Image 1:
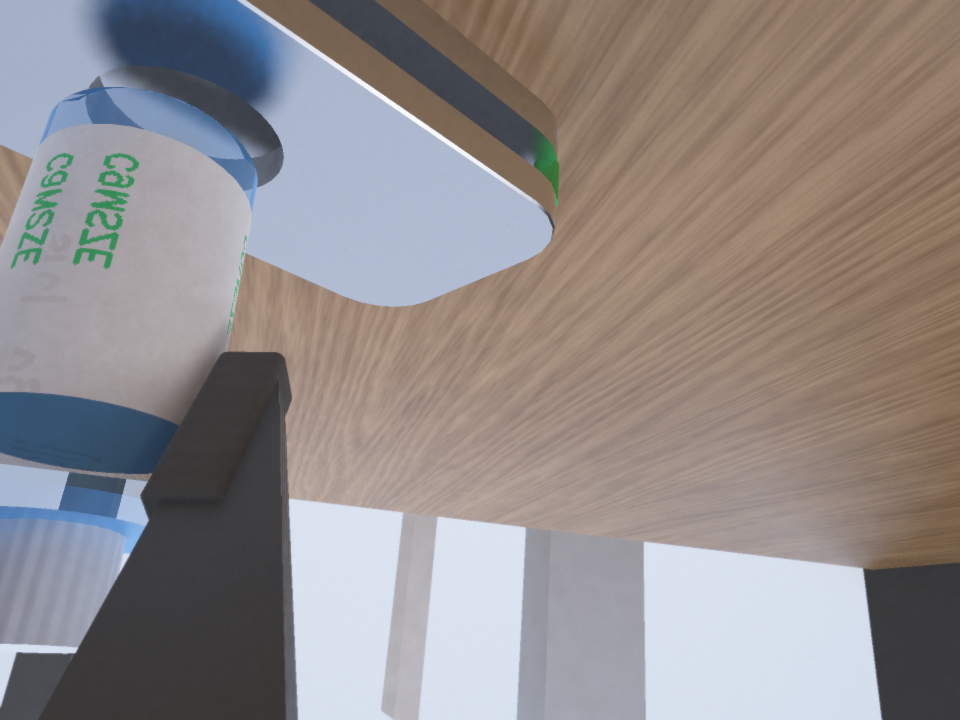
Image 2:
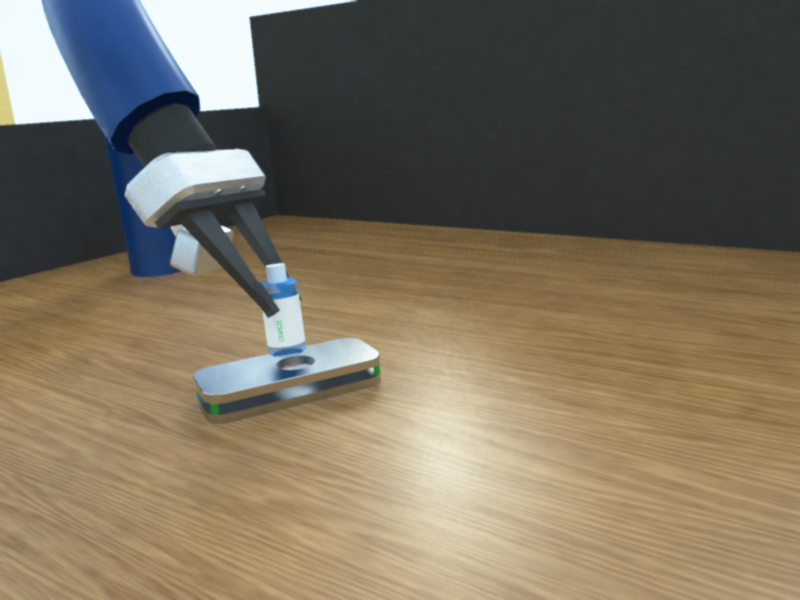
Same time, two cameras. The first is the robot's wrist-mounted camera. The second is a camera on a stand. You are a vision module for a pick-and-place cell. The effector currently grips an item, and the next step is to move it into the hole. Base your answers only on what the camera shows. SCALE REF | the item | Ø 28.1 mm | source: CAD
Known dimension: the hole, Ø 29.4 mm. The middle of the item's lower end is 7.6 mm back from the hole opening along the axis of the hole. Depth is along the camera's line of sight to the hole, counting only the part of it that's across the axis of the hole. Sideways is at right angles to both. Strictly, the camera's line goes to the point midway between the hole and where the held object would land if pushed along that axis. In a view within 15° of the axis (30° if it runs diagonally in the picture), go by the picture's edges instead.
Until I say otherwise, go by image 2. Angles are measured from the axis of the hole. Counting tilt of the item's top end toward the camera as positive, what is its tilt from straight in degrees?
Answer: -5.5°

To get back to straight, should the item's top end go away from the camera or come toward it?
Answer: Toward

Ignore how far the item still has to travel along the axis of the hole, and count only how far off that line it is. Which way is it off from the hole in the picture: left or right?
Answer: Left

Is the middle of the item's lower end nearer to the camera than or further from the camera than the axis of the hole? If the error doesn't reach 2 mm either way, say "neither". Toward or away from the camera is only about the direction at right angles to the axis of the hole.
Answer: Further

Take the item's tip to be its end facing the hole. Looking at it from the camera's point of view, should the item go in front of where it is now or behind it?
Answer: front

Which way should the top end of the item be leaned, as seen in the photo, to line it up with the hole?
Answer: Right

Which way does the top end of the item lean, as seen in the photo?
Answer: Left
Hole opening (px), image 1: [188, 136]
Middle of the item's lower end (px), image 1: [160, 152]
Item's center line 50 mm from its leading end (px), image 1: [70, 485]
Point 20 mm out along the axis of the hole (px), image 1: [158, 246]
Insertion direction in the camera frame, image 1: [0.07, -0.93, 0.37]
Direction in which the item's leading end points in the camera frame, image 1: [0.01, -0.90, 0.44]
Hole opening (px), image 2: [295, 362]
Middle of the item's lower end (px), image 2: [287, 352]
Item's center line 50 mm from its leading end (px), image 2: [278, 288]
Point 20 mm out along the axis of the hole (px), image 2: [293, 337]
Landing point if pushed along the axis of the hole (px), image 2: [288, 362]
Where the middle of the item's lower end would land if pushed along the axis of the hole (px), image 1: [172, 111]

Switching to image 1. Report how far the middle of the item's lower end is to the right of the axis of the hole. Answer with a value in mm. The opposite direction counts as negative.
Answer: -3.1

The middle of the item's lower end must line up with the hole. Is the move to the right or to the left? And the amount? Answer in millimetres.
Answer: Right, 3.1 mm

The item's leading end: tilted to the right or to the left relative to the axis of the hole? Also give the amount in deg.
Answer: Left, 1.0°
